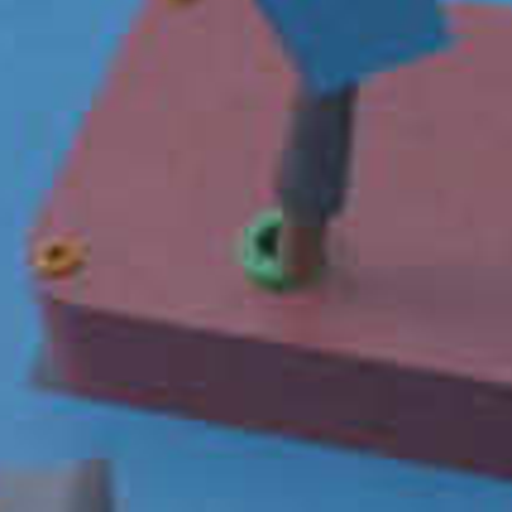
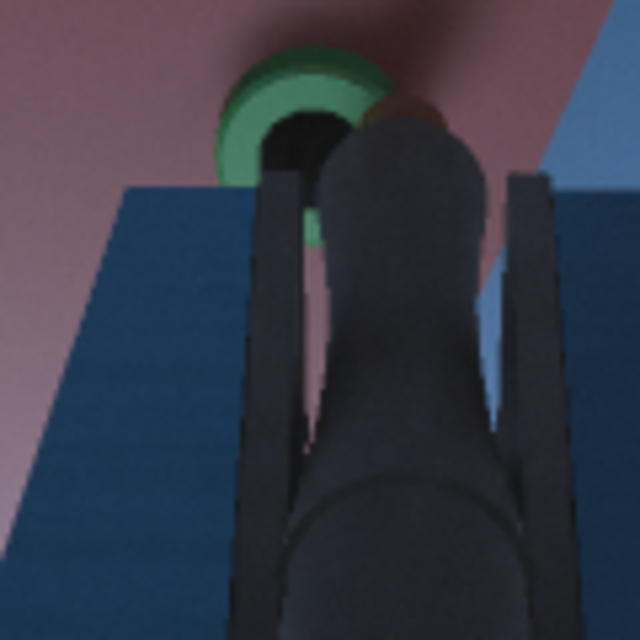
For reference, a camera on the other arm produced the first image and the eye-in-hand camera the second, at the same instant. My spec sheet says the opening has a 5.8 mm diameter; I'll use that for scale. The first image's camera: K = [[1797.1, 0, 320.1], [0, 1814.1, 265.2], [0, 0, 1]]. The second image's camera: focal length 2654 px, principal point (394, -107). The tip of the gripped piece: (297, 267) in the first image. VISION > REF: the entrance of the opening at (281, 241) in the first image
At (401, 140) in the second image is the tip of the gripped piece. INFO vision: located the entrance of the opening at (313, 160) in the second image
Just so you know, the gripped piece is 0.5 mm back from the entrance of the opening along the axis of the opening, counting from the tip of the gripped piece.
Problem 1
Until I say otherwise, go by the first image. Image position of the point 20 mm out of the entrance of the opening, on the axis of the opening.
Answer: (270, 113)

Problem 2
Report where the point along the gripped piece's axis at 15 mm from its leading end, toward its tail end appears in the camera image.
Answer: (313, 172)

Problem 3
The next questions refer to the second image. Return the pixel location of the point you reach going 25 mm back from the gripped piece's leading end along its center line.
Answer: (402, 285)

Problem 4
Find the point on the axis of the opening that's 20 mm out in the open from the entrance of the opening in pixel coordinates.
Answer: (297, 342)

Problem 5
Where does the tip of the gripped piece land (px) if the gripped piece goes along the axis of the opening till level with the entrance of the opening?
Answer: (401, 136)

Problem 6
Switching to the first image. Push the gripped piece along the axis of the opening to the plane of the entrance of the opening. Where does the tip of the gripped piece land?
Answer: (297, 270)

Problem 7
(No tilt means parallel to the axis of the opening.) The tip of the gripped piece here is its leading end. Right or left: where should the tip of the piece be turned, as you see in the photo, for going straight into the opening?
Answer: right

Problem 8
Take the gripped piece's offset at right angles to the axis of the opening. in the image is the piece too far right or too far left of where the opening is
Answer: too far right

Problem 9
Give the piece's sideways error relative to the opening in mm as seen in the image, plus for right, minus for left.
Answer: +2 mm

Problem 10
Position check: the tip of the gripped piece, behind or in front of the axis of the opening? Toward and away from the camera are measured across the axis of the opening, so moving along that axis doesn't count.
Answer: In front

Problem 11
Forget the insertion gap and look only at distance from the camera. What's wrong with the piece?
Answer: Too close to the camera.

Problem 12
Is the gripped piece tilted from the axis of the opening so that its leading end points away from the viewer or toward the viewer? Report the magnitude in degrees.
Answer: 0°
